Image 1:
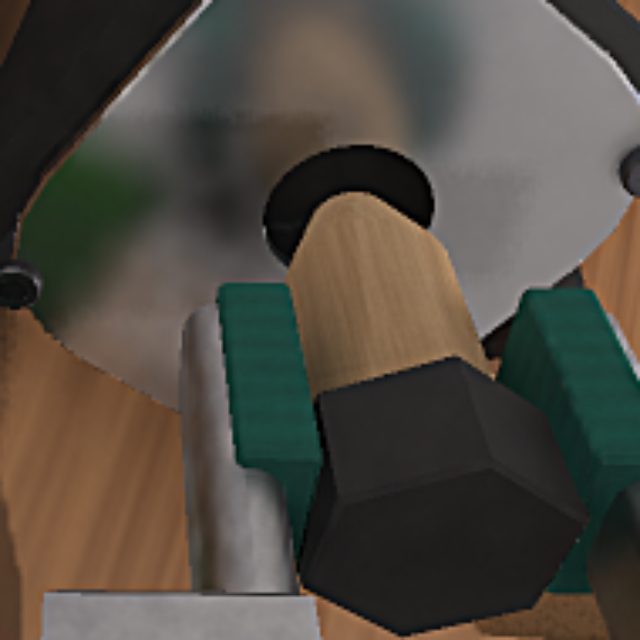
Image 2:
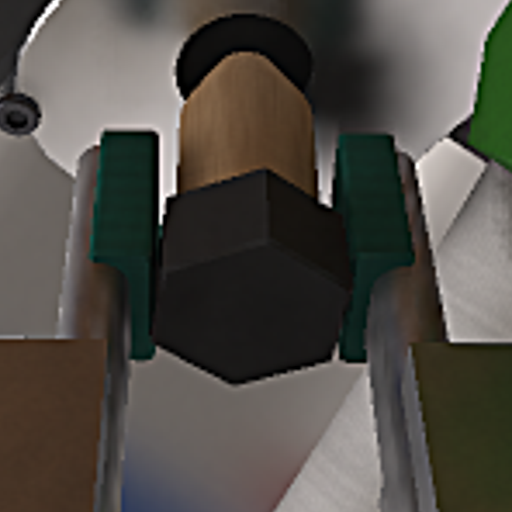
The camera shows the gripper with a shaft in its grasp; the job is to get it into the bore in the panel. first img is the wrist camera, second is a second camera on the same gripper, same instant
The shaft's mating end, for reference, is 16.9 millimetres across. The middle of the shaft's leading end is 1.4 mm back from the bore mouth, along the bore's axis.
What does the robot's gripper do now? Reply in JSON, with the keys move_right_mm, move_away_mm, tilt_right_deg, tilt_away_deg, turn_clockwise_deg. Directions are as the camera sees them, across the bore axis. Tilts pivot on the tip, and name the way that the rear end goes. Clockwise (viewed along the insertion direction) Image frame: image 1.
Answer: {"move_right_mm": 0.0, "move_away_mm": 0.0, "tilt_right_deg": 0, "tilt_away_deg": 0, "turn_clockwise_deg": 0}
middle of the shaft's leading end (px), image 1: [349, 224]
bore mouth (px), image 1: [348, 216]
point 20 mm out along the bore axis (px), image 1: [382, 341]
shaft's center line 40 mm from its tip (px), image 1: [432, 521]
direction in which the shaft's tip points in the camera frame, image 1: [-0.01, -0.64, 0.77]
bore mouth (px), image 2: [244, 73]
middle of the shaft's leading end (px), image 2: [245, 79]
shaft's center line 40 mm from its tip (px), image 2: [249, 294]
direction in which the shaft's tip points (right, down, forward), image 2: [-0.01, -0.68, 0.74]
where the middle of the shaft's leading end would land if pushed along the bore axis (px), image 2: [245, 73]
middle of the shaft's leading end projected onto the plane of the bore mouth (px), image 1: [347, 216]

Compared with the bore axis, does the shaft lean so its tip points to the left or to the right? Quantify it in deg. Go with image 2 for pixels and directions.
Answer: right, 0.3°

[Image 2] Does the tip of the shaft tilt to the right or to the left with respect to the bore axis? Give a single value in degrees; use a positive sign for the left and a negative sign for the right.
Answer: -0.3
